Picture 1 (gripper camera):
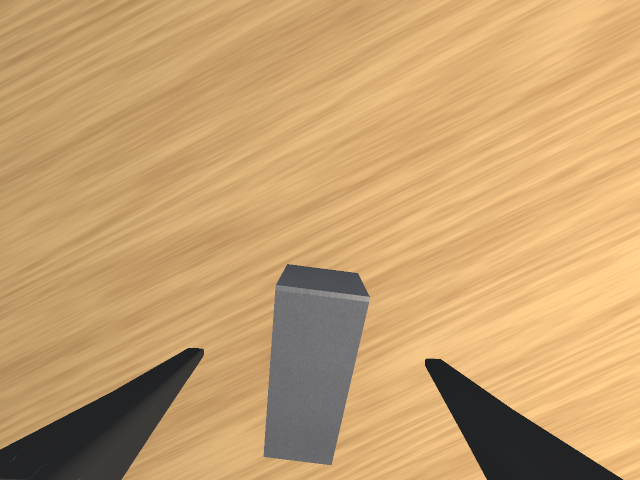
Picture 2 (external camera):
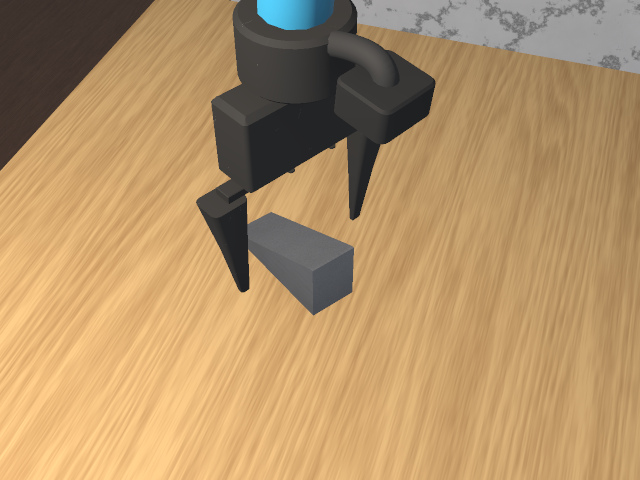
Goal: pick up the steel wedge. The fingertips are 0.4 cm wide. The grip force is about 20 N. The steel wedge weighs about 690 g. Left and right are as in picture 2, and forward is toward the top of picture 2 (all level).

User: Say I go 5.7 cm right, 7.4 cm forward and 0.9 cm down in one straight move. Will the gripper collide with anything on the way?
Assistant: Yes.
